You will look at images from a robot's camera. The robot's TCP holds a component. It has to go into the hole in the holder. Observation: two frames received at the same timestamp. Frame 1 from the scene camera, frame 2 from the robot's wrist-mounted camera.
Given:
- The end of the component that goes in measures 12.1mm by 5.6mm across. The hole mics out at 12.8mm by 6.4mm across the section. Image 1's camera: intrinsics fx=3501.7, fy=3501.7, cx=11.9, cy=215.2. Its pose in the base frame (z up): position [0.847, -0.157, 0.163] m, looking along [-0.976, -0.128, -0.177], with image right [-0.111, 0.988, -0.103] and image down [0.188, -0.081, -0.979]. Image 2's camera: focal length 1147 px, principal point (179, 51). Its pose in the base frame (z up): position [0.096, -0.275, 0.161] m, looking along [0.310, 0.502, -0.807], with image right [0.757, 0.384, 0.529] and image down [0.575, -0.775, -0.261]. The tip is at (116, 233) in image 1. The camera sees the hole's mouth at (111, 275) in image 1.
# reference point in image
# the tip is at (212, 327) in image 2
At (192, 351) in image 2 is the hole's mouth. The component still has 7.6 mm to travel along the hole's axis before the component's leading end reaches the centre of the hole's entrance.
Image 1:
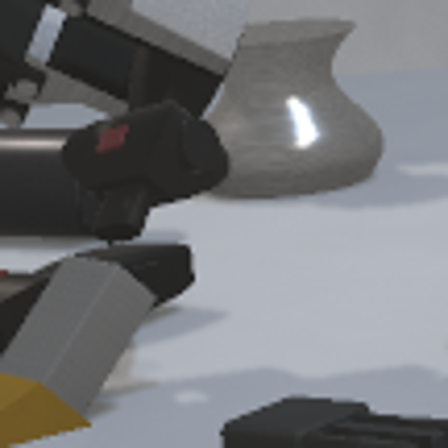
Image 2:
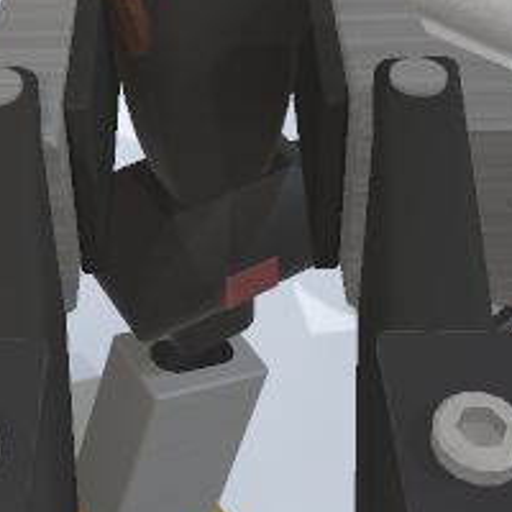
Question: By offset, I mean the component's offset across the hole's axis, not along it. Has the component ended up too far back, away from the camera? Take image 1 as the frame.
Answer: No
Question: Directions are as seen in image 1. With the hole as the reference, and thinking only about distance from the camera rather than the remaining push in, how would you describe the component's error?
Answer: Closer to the camera than the target
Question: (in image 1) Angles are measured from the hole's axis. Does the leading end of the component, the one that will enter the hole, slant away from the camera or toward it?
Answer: toward
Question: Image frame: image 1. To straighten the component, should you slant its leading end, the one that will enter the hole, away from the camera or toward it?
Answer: away
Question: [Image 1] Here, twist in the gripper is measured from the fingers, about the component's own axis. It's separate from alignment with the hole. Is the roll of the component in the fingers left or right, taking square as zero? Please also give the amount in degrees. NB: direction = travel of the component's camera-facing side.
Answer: Right, 30°
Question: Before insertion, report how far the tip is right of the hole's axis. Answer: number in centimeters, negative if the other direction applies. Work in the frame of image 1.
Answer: -0.37
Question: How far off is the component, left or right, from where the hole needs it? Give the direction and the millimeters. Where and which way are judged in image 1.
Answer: 3.7 mm left
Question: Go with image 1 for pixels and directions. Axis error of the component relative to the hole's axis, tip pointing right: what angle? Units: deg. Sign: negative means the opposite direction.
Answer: 10
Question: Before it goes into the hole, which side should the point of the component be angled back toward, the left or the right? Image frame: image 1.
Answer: It should be angled back toward the left.
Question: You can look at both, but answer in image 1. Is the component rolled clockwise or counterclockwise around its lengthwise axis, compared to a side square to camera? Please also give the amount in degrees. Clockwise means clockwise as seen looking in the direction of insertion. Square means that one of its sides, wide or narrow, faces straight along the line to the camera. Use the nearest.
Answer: Hard to tell from this view: probably between 26° counterclockwise and 59° counterclockwise. I'd look again from closer, or from another side.
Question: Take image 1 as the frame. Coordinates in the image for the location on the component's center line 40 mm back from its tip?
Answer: (176, 75)
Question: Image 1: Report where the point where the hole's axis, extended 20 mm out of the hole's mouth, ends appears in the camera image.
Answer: (163, 193)
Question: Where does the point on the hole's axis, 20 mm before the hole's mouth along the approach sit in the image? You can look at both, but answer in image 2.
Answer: (232, 233)
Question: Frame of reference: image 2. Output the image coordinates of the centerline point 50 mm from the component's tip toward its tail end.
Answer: (204, 6)
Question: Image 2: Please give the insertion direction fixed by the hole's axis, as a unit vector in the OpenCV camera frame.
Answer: [-0.25, 0.87, 0.43]
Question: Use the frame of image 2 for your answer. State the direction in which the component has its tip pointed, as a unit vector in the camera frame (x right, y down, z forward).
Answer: [0.03, 0.81, 0.58]
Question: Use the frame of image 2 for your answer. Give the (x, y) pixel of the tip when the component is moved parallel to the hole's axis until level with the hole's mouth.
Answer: (197, 371)
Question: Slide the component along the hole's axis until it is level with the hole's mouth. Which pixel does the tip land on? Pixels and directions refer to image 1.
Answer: (96, 265)
